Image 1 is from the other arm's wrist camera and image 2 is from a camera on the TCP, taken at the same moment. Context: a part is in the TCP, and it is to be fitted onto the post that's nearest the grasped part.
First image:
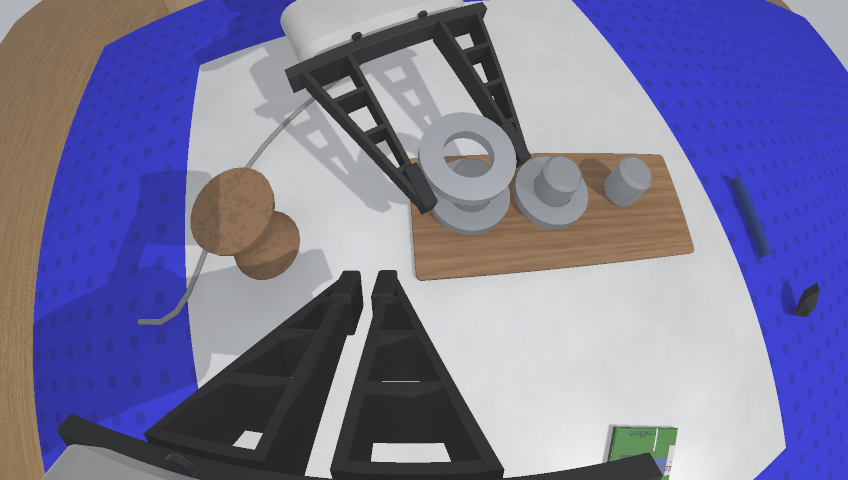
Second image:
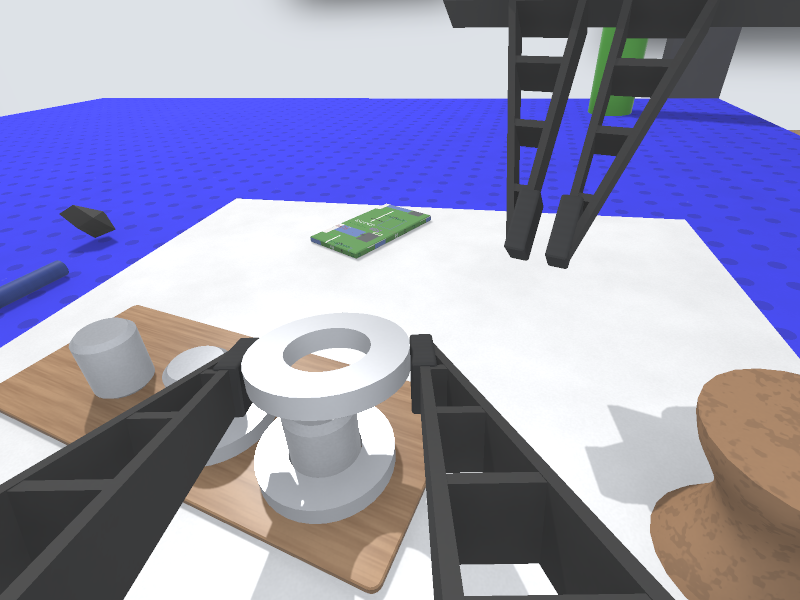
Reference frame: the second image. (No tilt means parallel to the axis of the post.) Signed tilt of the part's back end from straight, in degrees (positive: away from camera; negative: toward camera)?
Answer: +9°
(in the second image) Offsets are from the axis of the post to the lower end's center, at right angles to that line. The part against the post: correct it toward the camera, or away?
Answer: away
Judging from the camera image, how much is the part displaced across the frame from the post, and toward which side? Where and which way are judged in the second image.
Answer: 4.8 mm toward the right
